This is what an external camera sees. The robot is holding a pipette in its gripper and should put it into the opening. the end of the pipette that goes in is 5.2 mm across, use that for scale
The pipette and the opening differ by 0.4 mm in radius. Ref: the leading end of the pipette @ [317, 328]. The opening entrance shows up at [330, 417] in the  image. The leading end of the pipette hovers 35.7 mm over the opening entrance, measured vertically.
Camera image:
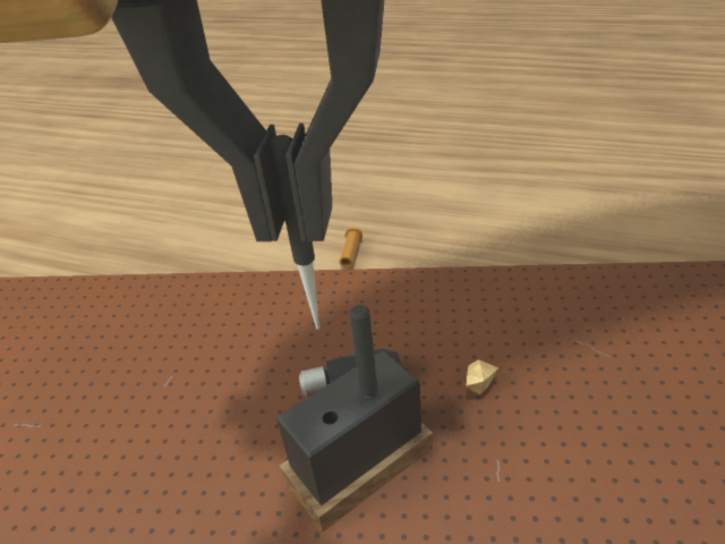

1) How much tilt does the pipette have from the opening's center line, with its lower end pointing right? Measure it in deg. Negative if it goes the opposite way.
+1
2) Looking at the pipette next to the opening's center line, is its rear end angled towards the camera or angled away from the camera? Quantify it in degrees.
towards, 2°
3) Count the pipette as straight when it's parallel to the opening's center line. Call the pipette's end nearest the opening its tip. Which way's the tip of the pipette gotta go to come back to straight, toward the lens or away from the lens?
Toward
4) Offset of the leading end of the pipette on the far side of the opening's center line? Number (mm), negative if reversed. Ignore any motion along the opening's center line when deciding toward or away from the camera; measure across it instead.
+12.1
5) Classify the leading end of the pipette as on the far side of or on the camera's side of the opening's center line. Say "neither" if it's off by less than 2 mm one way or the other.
far side
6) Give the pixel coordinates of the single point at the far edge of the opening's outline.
[328, 411]
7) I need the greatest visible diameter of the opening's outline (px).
16 px
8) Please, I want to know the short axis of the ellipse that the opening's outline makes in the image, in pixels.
13 px
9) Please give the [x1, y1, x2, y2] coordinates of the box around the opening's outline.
[322, 411, 338, 424]
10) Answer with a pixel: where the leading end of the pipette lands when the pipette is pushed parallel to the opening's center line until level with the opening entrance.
[329, 392]
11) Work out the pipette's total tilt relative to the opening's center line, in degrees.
2°
